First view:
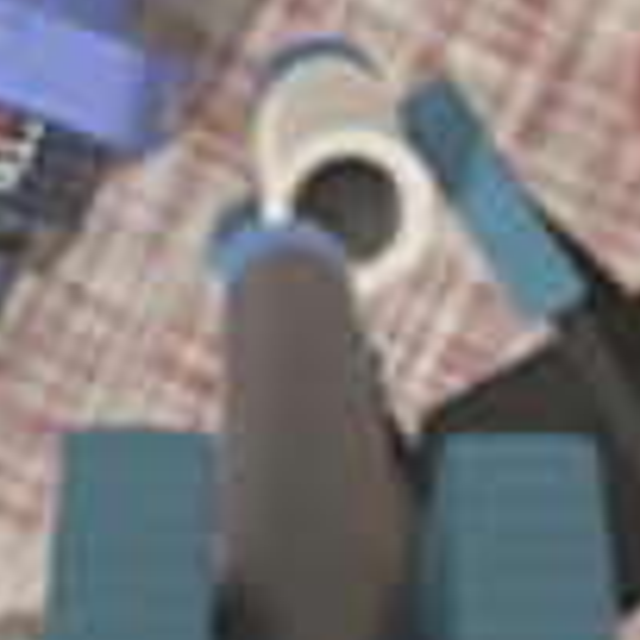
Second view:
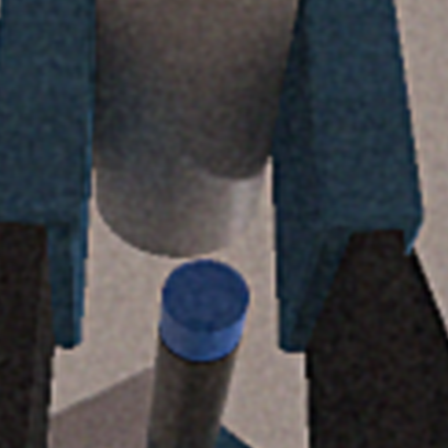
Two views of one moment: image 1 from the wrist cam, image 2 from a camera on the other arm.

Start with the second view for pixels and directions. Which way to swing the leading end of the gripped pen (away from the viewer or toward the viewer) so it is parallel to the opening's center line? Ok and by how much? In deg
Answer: 0°

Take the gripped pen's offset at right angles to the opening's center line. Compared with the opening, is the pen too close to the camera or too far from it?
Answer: Too far

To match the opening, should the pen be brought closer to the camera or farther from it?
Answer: Closer

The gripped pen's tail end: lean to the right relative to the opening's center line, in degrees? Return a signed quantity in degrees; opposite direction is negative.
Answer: 0
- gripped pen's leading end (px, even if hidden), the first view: [288, 279]
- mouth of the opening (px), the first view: [349, 212]
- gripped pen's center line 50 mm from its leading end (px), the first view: [306, 507]
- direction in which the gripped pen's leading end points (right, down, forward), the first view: [0.05, -0.08, 1.00]
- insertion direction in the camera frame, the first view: [0.05, -0.08, 1.00]
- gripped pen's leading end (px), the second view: [206, 291]
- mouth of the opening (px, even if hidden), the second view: [177, 188]
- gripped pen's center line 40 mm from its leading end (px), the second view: [184, 421]
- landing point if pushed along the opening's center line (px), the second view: [227, 156]
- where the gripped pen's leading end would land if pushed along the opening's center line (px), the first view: [281, 204]

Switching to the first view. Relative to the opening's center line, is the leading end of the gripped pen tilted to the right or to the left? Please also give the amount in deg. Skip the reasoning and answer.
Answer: 0°
